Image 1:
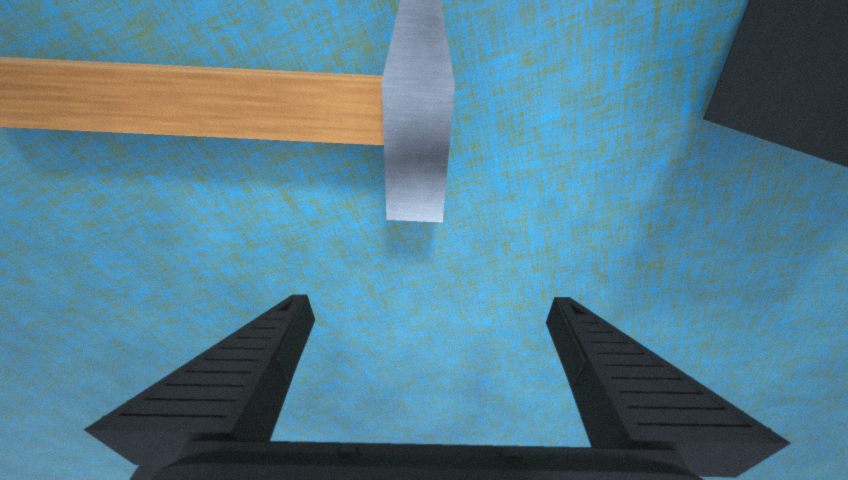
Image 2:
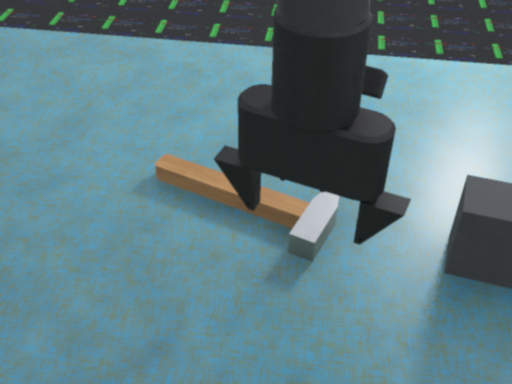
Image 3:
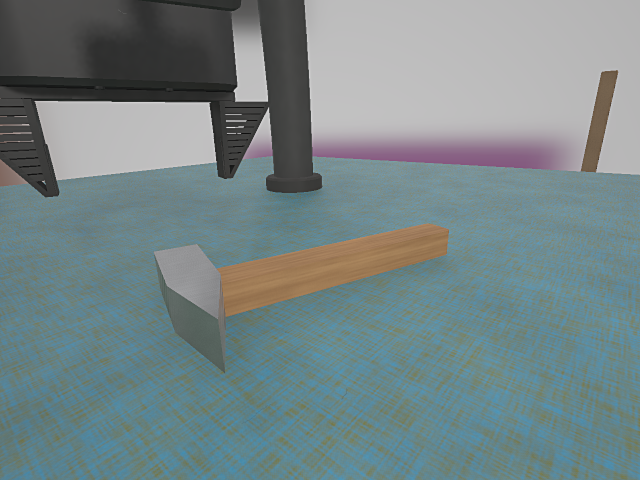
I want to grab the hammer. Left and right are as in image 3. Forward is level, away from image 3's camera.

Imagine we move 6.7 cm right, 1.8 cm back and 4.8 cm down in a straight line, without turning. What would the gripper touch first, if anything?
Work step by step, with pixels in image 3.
Path of the gripper's tip: (148, 185) to (257, 264)
Height above the table: 6.4 cm to 1.7 cm
After 7.1 cm, a finger hits the hammer at (161, 270).
Answer: The hammer
